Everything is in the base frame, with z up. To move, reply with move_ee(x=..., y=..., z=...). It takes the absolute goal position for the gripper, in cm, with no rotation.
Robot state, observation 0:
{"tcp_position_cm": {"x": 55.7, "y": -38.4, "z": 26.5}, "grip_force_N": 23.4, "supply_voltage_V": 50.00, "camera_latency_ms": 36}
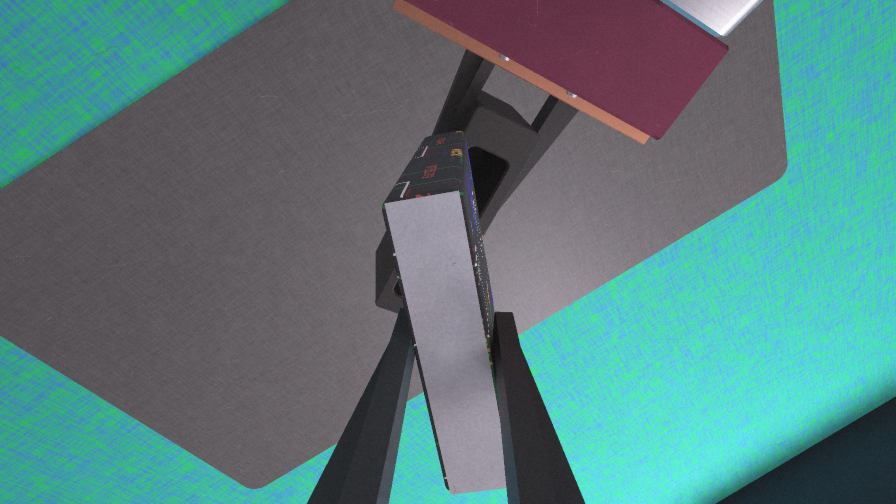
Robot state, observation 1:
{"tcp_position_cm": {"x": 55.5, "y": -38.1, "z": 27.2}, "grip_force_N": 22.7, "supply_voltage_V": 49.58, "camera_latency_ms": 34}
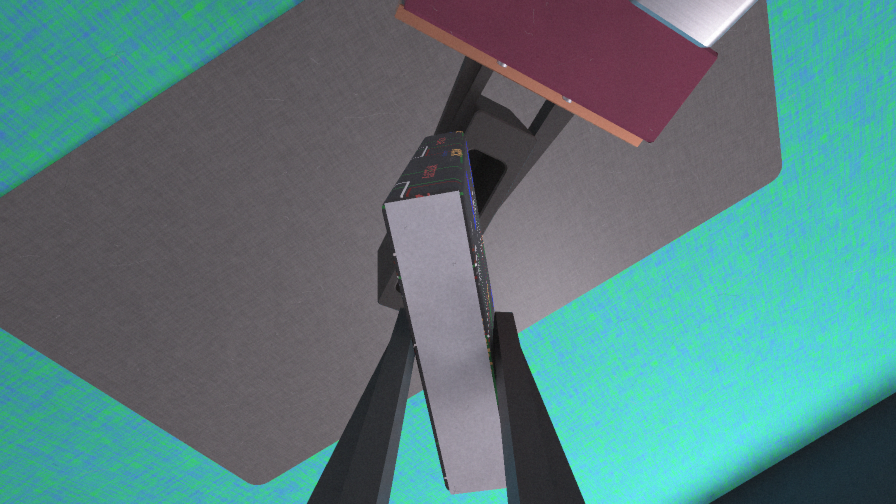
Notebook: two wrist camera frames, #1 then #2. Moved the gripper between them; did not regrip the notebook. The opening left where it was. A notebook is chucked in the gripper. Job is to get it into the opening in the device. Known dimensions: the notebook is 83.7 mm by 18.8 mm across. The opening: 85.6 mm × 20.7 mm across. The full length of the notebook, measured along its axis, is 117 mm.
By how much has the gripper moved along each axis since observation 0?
{"x": -0.2, "y": 0.3, "z": 0.7}

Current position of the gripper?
{"x": 55.5, "y": -38.1, "z": 27.2}
